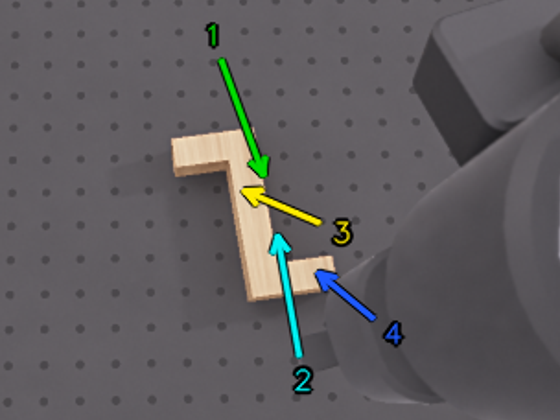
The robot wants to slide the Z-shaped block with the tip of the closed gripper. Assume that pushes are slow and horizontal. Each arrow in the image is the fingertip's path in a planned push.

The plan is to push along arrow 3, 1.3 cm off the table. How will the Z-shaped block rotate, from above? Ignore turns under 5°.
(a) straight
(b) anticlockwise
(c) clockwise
b
